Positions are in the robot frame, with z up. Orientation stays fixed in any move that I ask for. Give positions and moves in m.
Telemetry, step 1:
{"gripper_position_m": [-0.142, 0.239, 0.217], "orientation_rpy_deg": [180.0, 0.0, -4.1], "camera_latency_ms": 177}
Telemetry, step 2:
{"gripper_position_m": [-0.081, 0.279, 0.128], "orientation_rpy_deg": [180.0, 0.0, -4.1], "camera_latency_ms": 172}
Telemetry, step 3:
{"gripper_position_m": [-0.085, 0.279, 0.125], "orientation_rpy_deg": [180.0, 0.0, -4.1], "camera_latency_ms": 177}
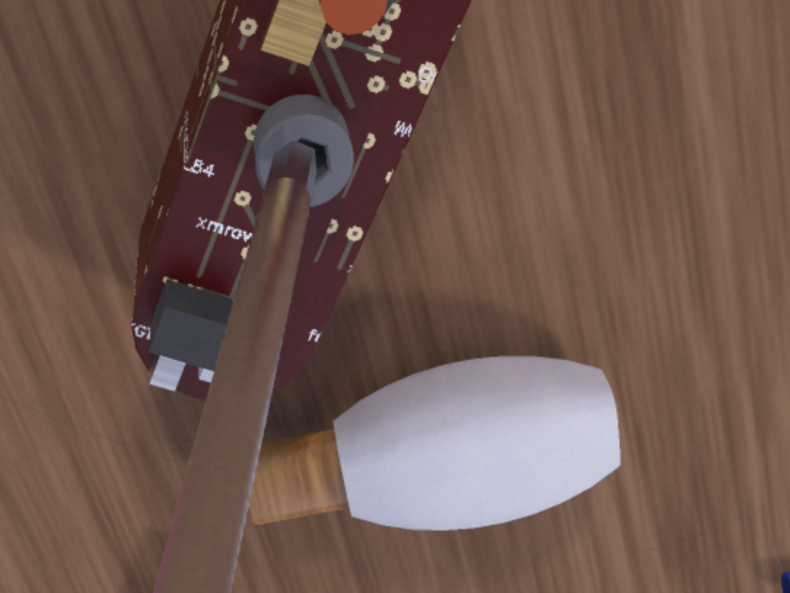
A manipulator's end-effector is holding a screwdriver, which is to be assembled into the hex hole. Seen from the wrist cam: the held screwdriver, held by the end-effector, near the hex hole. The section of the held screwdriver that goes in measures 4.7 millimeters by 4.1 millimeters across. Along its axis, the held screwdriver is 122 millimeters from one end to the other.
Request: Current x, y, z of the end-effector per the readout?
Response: [-0.085, 0.279, 0.125]
